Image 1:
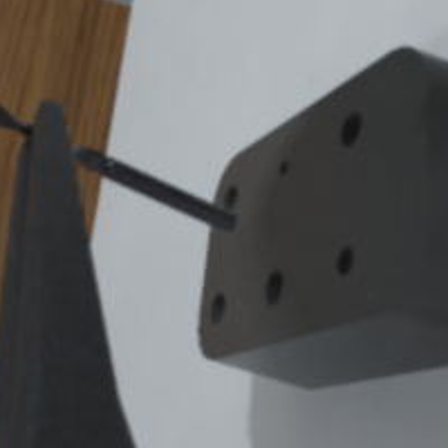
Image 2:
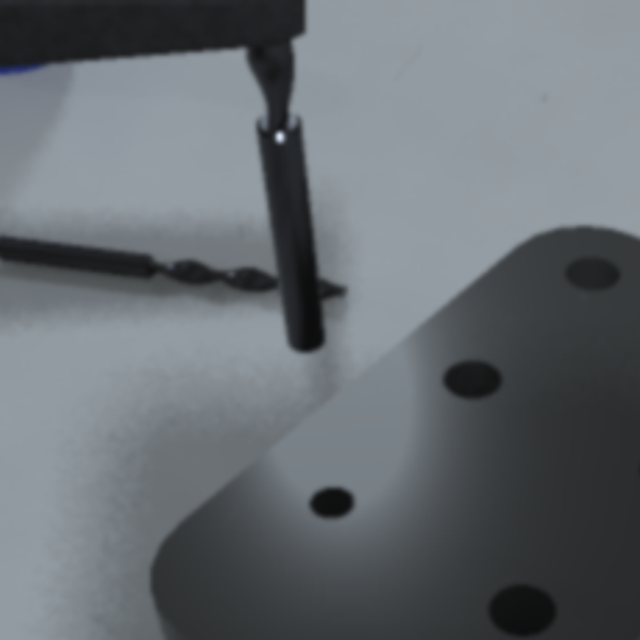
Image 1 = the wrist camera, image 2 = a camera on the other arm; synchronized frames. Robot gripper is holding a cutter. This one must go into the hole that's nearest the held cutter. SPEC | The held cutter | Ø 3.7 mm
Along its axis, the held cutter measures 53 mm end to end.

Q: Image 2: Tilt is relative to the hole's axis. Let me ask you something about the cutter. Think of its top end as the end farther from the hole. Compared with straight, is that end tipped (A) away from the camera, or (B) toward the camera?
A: B
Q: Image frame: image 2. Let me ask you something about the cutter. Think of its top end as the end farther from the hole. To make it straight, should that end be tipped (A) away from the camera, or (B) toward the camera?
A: A
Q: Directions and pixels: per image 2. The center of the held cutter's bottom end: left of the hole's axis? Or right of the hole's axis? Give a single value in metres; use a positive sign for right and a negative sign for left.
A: -0.0007
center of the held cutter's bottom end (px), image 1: (231,223)
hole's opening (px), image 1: (345,260)
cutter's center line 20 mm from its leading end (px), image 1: (126,175)
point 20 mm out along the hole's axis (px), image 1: (238,226)
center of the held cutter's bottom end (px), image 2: (306,341)
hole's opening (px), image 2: (332,502)
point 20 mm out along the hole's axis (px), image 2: (315,352)
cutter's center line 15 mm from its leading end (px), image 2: (290,213)
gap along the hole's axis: 0.0216 m
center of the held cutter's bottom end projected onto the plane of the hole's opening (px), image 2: (325,505)
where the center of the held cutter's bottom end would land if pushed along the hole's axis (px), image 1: (347,261)
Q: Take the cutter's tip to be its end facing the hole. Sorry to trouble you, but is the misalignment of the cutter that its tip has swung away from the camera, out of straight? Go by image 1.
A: Yes
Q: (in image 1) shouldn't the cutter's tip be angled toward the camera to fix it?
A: yes
